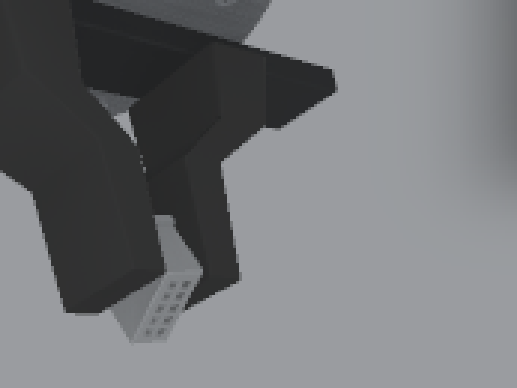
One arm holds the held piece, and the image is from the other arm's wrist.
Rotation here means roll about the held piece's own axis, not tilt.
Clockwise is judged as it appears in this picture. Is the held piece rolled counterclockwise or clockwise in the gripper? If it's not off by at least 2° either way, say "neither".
Counterclockwise
